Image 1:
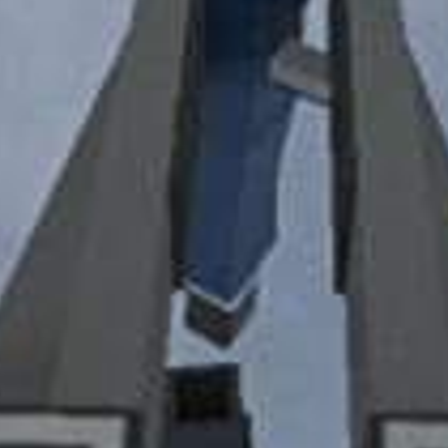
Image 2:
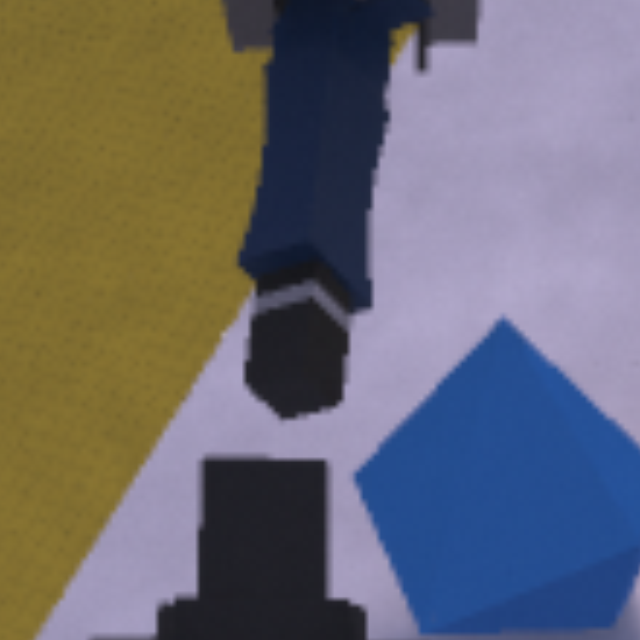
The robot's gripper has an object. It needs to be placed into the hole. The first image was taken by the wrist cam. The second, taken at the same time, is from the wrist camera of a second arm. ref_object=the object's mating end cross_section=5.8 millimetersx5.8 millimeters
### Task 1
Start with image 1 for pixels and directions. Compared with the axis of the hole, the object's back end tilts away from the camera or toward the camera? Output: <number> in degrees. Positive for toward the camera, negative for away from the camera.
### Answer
0
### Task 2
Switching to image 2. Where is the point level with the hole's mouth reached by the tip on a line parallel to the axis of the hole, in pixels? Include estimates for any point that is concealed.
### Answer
[290, 500]
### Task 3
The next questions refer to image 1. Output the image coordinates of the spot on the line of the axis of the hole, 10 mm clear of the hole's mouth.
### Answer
[200, 339]
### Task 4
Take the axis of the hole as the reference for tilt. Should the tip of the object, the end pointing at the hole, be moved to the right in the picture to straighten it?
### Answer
Yes
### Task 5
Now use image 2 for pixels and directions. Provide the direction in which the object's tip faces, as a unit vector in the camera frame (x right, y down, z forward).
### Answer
[-0.10, 0.91, -0.41]
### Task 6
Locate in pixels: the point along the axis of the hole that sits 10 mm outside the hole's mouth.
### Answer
[267, 372]
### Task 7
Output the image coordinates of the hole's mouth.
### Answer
[264, 485]
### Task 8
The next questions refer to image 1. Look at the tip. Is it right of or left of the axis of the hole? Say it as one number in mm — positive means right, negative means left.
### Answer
2
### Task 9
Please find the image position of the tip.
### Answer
[218, 325]
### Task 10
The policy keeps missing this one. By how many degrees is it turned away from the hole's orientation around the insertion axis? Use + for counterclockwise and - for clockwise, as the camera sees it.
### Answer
-34°
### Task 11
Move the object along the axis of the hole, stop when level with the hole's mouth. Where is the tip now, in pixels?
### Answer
[218, 377]
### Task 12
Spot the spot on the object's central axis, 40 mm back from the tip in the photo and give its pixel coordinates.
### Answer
[251, 44]
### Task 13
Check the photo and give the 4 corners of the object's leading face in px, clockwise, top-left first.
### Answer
[211, 300], [247, 320], [225, 351], [188, 330]
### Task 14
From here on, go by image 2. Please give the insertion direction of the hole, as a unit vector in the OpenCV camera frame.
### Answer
[-0.01, 0.91, -0.41]
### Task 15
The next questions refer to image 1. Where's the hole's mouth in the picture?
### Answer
[201, 397]
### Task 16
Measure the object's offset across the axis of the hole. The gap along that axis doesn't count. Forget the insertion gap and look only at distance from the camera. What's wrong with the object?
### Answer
Too far from the camera.
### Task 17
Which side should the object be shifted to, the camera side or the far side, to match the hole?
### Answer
The camera side, 2 mm.
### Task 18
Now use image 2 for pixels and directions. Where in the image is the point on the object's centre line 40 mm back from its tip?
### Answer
[335, 20]
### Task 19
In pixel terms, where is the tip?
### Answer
[292, 399]
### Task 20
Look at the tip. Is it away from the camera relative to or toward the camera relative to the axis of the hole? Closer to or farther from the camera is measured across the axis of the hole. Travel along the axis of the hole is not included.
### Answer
away
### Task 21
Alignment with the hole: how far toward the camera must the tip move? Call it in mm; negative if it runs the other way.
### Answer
2
